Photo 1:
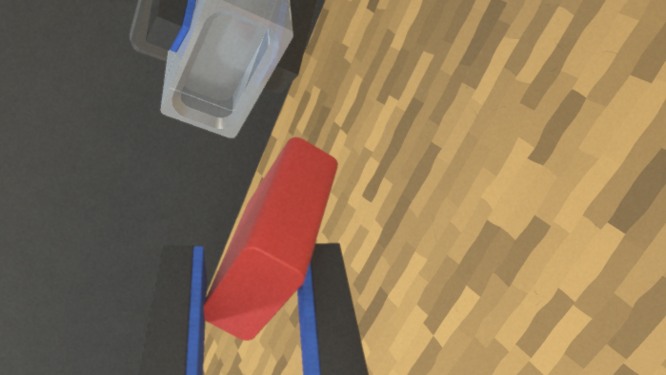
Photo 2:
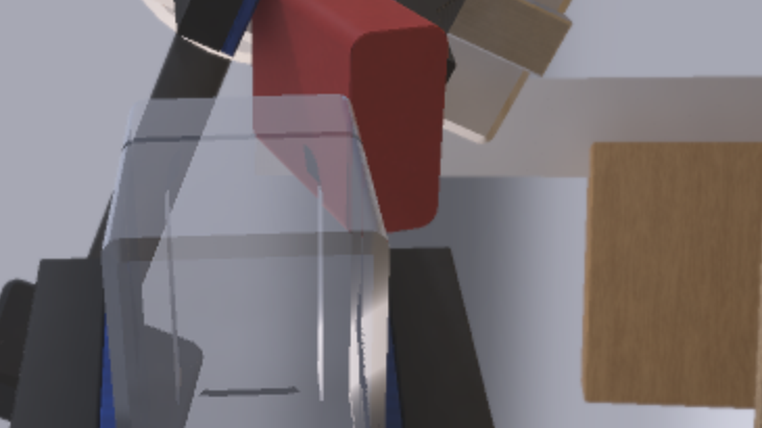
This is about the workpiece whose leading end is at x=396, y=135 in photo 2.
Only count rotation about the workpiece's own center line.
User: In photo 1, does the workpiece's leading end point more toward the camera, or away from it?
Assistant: Away
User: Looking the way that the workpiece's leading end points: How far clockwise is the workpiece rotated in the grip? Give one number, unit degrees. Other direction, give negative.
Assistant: 26
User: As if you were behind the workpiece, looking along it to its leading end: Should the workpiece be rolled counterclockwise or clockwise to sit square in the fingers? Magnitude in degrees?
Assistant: Counterclockwise, 26°
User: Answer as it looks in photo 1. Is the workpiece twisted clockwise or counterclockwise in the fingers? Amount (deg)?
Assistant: Clockwise, 26°
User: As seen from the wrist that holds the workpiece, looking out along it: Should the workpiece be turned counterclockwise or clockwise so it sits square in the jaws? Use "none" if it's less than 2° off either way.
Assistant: Counterclockwise
